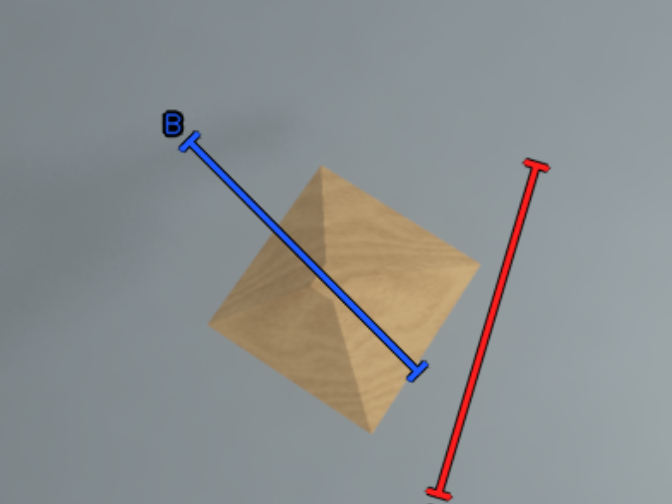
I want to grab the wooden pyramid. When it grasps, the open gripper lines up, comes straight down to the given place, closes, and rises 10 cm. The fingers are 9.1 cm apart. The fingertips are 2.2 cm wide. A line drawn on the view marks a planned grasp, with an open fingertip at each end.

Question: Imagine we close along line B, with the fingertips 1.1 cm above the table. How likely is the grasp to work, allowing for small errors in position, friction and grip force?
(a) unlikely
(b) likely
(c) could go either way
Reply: a
